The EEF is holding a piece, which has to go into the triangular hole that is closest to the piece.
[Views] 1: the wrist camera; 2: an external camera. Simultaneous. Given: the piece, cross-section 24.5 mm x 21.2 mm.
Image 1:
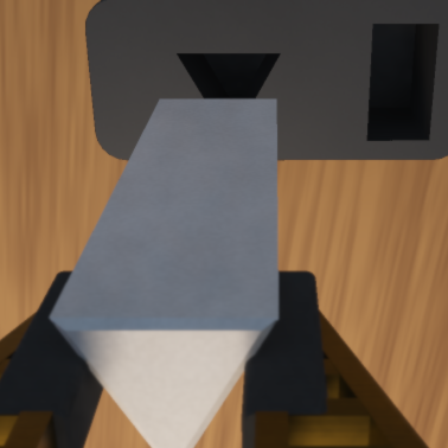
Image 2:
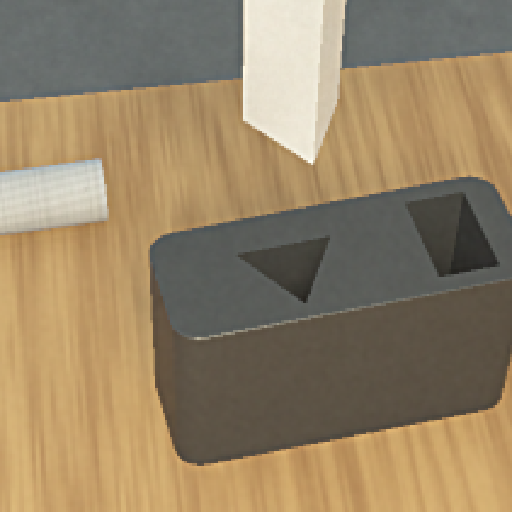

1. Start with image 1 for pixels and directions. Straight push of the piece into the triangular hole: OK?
Yes. It's lined up and straight, so guide it straight in.
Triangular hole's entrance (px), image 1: (229, 84)
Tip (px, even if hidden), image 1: (219, 131)
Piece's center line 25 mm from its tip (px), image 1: (211, 166)
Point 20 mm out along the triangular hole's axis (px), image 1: (225, 102)
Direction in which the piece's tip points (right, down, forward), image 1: [0.00, -0.46, 0.89]
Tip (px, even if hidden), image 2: (297, 131)
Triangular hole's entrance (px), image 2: (290, 264)
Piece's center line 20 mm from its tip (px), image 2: (300, 64)
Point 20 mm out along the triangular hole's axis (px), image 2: (293, 208)
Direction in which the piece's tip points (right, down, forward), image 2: [0.09, 0.57, 0.82]
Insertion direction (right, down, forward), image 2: [0.09, 0.57, 0.82]
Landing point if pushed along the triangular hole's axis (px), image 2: (290, 264)
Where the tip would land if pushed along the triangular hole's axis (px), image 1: (229, 84)

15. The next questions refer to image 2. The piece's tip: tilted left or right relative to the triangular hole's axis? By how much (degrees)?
0.1° right
